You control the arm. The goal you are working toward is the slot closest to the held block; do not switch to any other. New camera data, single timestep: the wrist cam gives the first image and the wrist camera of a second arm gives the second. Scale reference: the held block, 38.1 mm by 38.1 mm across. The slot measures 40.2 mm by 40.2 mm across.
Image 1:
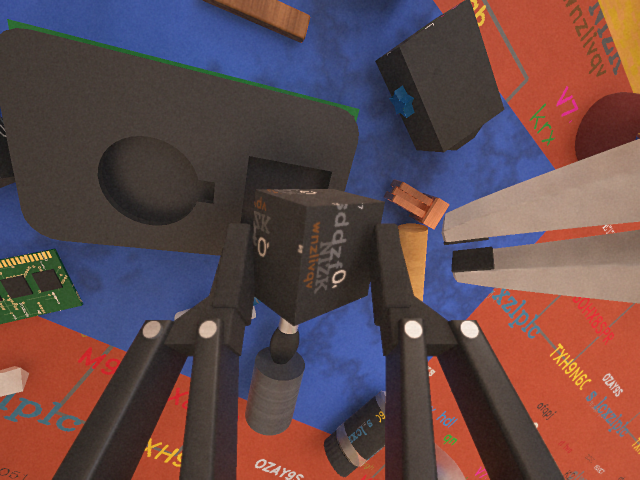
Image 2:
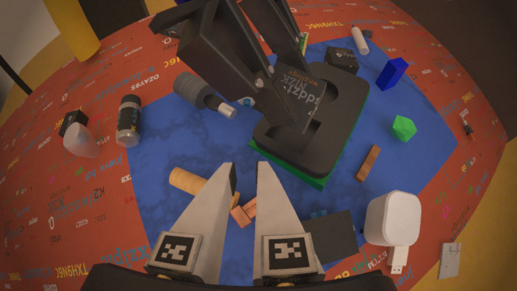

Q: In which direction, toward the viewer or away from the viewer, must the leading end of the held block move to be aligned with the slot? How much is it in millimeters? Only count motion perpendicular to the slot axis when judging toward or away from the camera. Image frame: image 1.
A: Toward, 0.5 mm
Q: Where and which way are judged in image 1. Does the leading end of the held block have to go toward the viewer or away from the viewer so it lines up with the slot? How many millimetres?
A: Toward, 0.5 mm
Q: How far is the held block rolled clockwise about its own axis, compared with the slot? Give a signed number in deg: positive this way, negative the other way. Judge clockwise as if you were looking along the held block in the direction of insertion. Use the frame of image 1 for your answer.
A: -2
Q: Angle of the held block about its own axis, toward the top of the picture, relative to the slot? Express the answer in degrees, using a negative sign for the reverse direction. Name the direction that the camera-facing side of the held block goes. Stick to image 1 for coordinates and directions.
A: -2
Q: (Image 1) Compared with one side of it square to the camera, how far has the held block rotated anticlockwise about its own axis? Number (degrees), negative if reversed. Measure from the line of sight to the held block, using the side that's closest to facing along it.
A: 25
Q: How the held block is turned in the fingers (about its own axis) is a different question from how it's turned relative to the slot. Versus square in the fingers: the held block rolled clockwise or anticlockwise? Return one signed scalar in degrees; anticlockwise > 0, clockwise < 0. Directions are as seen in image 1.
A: -10
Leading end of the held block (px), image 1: (294, 237)
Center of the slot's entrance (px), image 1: (284, 203)
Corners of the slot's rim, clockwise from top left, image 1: (248, 156), (332, 171), (314, 243), (239, 234)
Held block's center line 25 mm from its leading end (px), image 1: (340, 258)
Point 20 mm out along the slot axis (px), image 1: (289, 219)
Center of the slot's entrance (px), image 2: (293, 128)
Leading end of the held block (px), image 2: (293, 102)
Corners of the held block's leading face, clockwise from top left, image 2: (282, 72), (325, 91), (304, 134), (261, 113)
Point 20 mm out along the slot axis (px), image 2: (293, 115)
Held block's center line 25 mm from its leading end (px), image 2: (289, 95)
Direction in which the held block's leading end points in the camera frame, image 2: [0.24, -0.04, 0.97]
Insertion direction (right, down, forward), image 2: [0.11, 0.50, 0.86]
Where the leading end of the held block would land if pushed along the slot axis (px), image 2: (293, 128)
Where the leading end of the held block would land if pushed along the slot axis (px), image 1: (285, 204)
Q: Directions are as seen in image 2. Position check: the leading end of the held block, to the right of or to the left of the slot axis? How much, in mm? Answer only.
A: Left, 0.5 mm
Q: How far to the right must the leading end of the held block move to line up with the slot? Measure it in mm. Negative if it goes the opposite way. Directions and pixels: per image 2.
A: 0.5
